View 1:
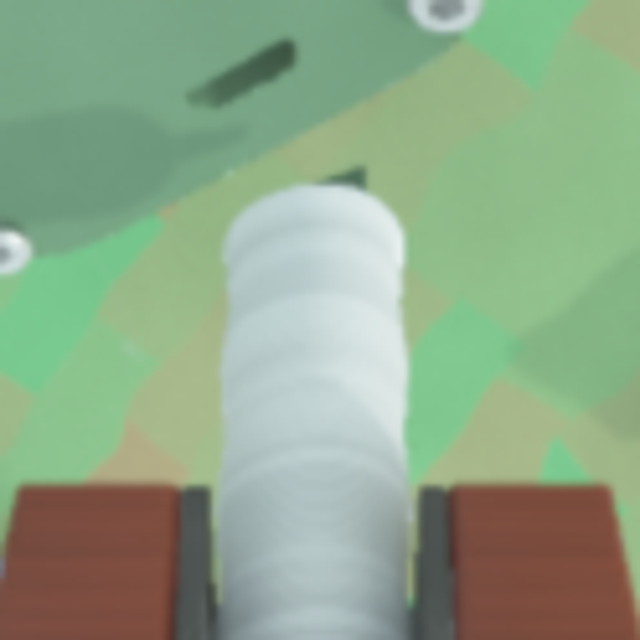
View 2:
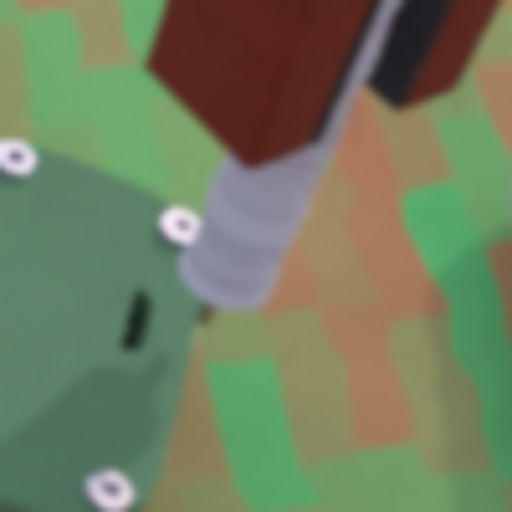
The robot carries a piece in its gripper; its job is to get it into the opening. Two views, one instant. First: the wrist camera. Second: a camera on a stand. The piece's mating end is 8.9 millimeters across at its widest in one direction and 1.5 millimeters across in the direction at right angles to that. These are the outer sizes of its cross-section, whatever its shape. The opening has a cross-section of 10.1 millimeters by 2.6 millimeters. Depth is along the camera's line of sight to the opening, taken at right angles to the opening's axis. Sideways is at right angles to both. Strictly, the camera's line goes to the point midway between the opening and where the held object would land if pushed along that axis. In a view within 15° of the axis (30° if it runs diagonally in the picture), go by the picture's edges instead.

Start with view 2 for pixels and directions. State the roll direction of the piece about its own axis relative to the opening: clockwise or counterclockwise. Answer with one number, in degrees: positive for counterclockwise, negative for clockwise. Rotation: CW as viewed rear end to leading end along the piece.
-11

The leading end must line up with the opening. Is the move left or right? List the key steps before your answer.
Leading end at (211, 307), opening at (138, 322)
Gap along the axis ≈ 6.3 mm
Pushed straight in, it lands at (192, 338)
Its miss has a component of 54.9 px right
Scale that way ≈ 8.34 px/mm
Offset = 54.9 / 8.34 = 6.6 mm
Final answer: left

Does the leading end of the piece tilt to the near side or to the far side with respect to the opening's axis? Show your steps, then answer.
Leading end at (211, 307)
20 mm back along its center line: (264, 186)
If it were straight, that would be at (275, 202)
The difference has a component of 9.0 px to the far side
At about 6.0 px/mm, that's 9.0 / 6.0 = 1.5 mm
Its rear end leans asin(1.5 / 20) = 4° that way, so its leading end points to the near side
Final answer: near side
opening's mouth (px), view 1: (244, 78)
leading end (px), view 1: (313, 192)
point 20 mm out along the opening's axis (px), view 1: (233, 300)
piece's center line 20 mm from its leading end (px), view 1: (313, 397)
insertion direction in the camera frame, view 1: [0.02, -0.82, 0.58]
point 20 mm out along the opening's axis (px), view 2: (198, 218)
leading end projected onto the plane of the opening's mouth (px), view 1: (315, 126)

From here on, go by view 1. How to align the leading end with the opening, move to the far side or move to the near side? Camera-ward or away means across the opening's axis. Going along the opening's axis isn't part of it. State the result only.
near side

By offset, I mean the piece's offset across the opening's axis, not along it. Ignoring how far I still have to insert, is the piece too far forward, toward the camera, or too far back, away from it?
It's too far back.
